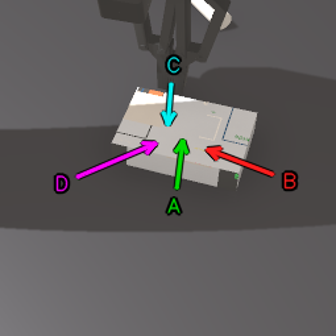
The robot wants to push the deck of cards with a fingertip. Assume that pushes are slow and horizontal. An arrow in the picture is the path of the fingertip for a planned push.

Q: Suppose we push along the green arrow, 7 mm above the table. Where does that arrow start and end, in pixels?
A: From [176, 187] to [182, 141]

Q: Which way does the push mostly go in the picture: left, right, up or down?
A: up

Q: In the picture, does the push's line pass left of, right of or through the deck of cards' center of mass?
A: Through it

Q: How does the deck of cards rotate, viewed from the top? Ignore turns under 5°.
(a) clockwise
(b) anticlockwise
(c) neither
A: c
